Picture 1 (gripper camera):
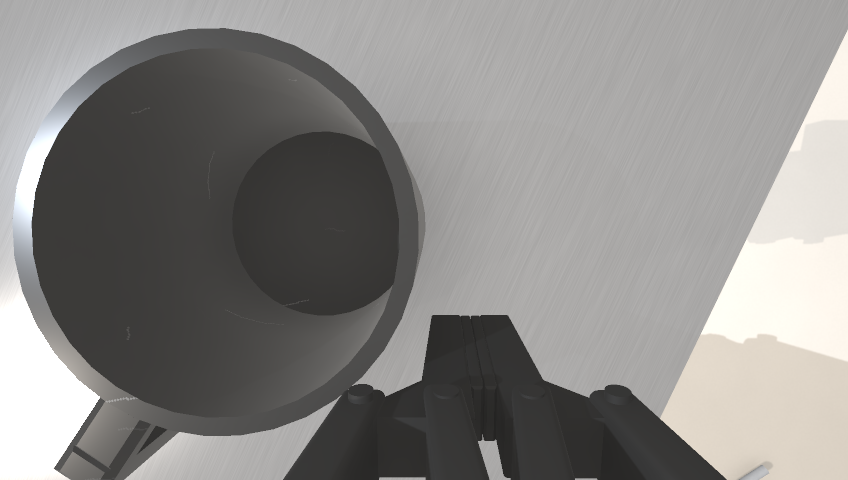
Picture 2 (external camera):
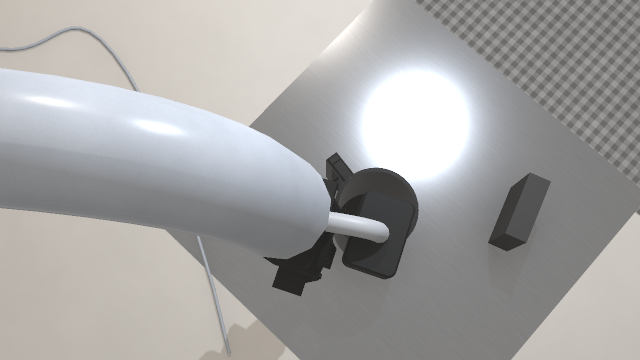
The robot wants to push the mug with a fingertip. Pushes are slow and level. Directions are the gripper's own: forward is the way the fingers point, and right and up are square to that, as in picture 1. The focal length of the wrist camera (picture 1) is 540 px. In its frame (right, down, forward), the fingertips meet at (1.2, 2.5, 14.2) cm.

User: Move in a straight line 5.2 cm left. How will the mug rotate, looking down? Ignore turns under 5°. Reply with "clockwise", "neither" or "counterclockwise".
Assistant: clockwise

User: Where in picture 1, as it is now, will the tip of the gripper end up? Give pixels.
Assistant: (274, 337)

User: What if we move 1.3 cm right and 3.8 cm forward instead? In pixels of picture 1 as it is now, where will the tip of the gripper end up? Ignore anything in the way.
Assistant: (501, 291)

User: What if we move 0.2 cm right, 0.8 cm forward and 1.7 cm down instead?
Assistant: (475, 380)

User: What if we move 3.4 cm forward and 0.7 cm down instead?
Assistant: (463, 314)
